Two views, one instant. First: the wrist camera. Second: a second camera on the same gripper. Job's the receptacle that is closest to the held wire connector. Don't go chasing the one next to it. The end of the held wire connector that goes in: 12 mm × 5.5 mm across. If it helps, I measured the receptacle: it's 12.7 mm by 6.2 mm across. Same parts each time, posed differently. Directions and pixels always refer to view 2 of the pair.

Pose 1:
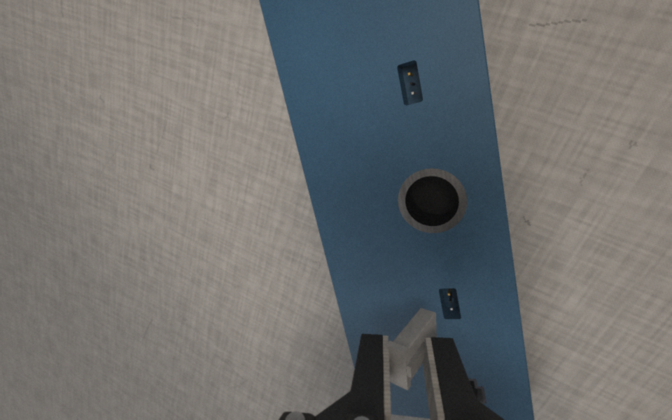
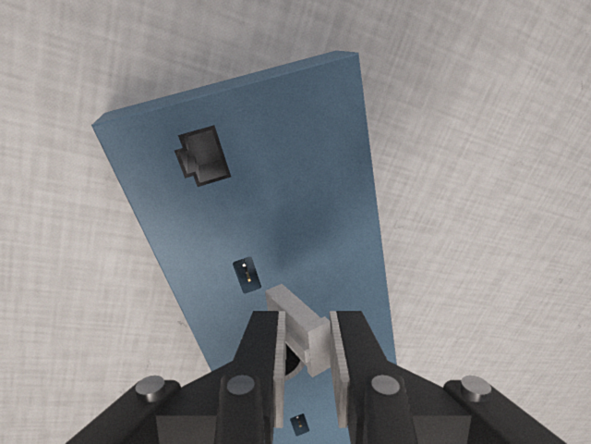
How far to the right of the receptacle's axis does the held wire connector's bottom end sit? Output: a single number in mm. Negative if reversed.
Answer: +5.5
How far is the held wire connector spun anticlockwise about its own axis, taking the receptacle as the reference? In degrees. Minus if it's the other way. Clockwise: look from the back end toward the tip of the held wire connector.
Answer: -9
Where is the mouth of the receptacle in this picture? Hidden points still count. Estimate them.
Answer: (247, 275)
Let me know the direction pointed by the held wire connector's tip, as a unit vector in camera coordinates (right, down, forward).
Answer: [-0.53, -0.30, 0.79]

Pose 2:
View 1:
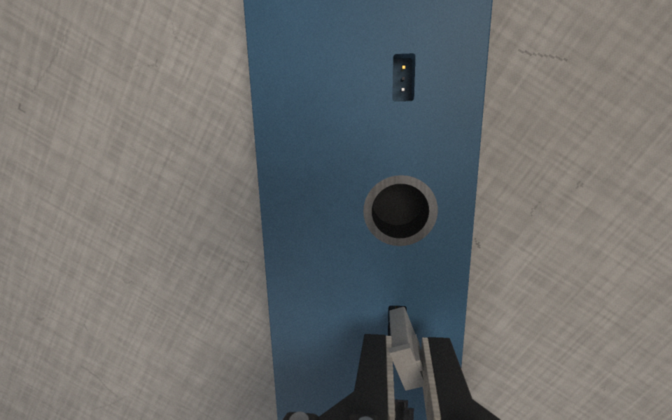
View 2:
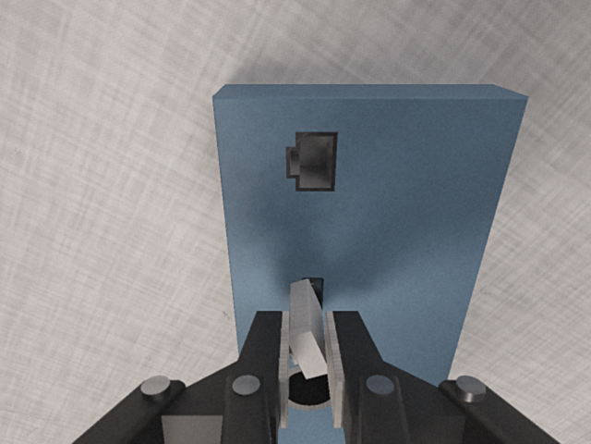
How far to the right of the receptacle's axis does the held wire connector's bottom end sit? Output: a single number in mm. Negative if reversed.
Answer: -1.7
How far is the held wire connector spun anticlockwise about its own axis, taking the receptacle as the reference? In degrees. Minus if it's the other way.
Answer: +21
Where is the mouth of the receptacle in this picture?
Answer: (312, 295)
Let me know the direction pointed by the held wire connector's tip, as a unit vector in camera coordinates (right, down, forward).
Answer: [0.00, -0.44, 0.90]

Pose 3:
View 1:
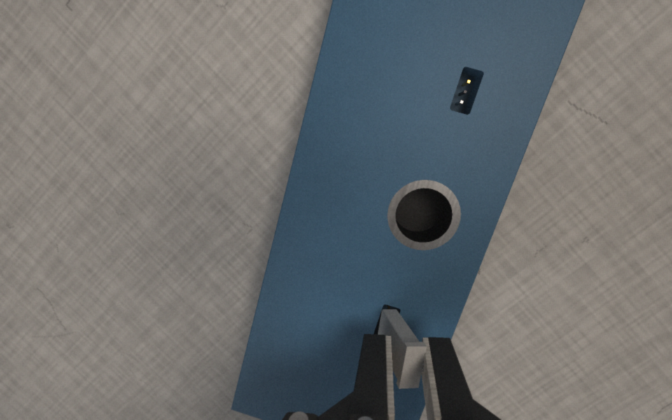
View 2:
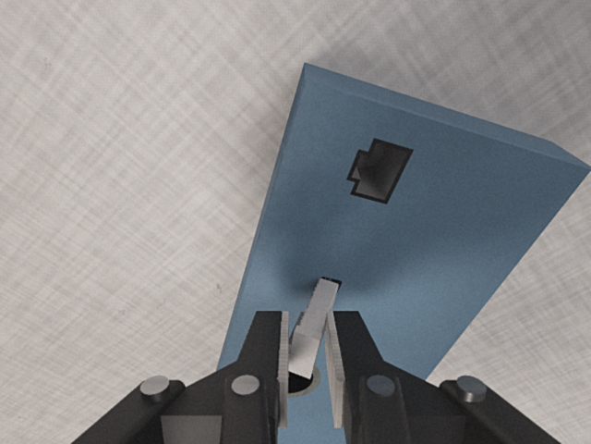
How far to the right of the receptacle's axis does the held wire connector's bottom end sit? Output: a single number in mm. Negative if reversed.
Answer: +0.1
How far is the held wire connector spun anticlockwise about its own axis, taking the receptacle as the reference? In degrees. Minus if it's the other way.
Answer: +9
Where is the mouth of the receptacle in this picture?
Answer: (324, 295)
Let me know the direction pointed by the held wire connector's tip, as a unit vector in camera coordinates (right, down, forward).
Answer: [0.31, -0.46, 0.83]

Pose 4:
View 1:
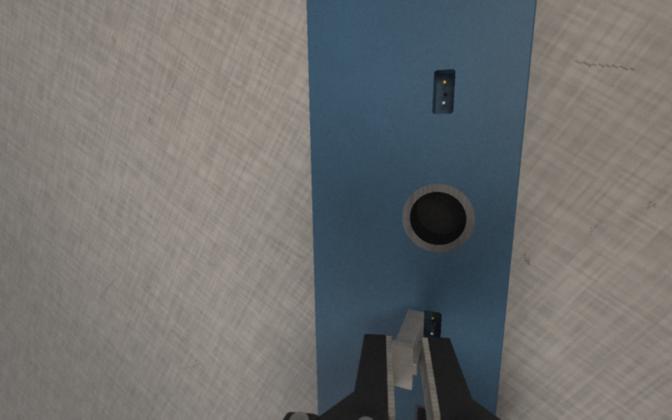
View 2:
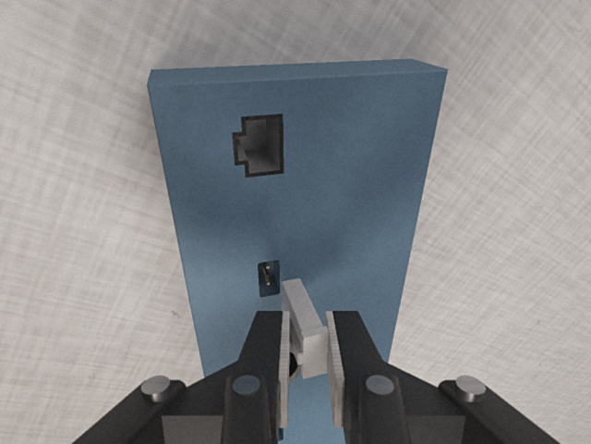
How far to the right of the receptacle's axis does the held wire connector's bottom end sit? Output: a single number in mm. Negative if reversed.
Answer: +4.0
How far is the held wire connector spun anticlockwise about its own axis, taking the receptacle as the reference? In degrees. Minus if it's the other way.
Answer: 0
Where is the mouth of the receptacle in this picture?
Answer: (269, 279)
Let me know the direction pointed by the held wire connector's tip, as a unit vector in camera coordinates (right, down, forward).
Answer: [-0.28, -0.47, 0.84]

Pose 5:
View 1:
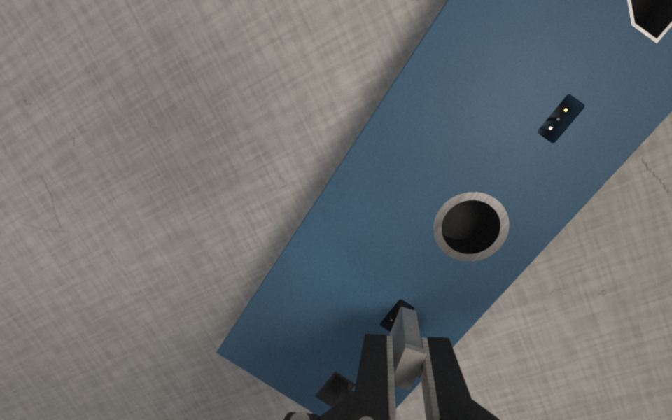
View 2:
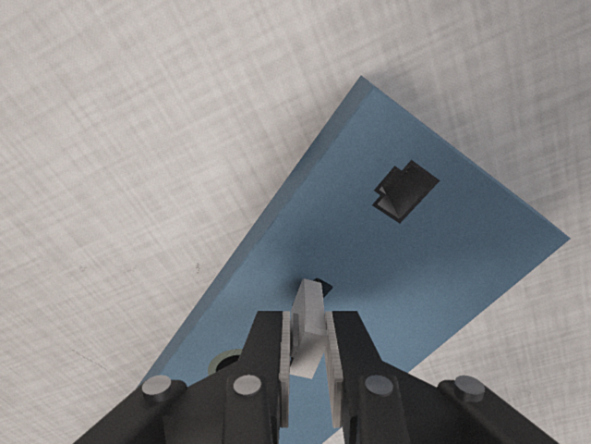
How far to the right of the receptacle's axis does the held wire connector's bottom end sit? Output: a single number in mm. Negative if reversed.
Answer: -1.8
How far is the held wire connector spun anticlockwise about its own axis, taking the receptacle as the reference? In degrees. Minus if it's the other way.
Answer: +17
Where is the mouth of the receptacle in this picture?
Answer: (312, 296)
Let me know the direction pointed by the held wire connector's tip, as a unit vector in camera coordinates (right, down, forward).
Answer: [0.00, -0.44, 0.90]
